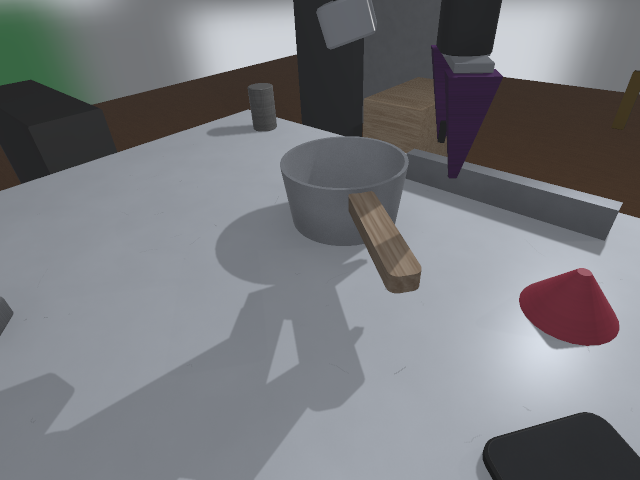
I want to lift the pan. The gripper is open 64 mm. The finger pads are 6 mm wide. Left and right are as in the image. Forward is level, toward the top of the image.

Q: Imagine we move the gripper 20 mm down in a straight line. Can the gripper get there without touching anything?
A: Yes
